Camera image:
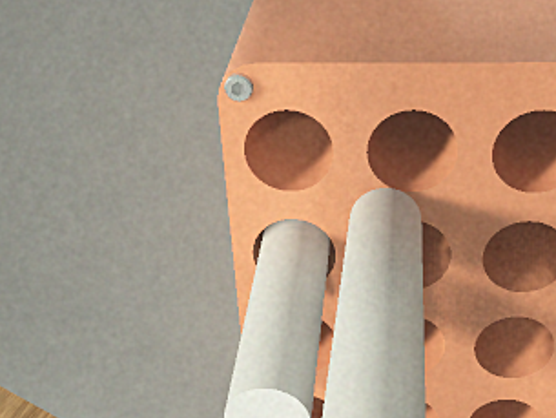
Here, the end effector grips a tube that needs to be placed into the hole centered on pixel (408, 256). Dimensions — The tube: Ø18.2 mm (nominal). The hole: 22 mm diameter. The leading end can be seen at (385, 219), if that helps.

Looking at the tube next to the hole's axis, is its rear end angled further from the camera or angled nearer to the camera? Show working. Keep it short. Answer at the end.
If it were straight, the tube would be seen about 31° from end-on
It's seen about 25° from end-on
Its rear end leans 31 - 25 = 6° nearer to the camera, so its leading end points further from the camera
Final answer: Nearer
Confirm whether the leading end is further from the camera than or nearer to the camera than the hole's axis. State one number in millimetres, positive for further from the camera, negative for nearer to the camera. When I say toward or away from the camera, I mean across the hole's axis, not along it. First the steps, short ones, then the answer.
Leading end at (385, 219), hole at (408, 256)
Gap along the axis ≈ 1.0 mm
Pushed straight in, it lands at (385, 217)
Its miss has a component of 39.0 px nearer to the camera
Scale that way ≈ 3.29 px/mm
Offset = 39.0 / 3.29 = 11.9 mm
Final answer: -11.9
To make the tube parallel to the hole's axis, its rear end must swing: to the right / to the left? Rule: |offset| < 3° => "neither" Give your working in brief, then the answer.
Leading end at (385, 219)
50 mm back along its center line: (379, 322)
If it were straight, that would be at (383, 342)
The difference has a component of 3.6 px to the left
At about 4.82 px/mm, that's 3.6 / 4.82 = 0.7 mm
Its rear end leans asin(0.7 / 50) = 1° that way, so its leading end points to the right
Final answer: neither
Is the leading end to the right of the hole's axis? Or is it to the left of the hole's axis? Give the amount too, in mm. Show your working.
Leading end at (385, 219), hole at (408, 256)
Gap along the axis ≈ 1.0 mm
Pushed straight in, it lands at (385, 217)
Its miss has a component of 23.0 px to the left
Scale that way ≈ 3.89 px/mm
Offset = 23.0 / 3.89 = 5.9 mm
Final answer: 5.9 mm left
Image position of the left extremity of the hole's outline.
(366, 256)
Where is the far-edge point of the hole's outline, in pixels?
(408, 290)
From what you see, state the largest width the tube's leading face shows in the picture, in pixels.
64
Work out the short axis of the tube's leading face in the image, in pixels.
58
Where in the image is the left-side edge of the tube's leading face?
(353, 219)
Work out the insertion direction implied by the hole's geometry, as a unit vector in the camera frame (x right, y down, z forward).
[0.07, -0.59, 0.81]
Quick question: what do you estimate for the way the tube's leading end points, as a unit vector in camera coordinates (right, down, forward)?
[0.09, -0.50, 0.86]
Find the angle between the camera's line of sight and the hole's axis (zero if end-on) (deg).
33
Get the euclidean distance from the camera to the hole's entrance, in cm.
24.1 cm
